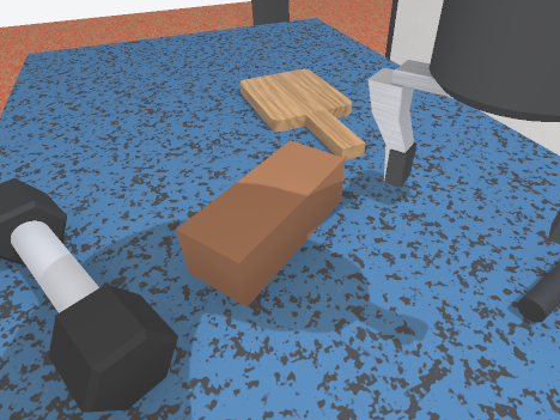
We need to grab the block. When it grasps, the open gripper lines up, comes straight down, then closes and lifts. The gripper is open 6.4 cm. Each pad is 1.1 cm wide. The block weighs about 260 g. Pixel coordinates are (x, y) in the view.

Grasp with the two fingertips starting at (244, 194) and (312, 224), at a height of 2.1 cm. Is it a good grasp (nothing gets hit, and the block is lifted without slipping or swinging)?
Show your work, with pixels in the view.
Way in: clear.
The fingers overlap it by 2.2 cm from their tips.
Width at the pads: 5.2 cm
Once gripped, the pads press on it head-on.
Weight: about 260 g
Center of mass: (271, 212), 0.8 cm horizontally from the middle of where it's gripped
The pads can hold that.
Answer: Yes.
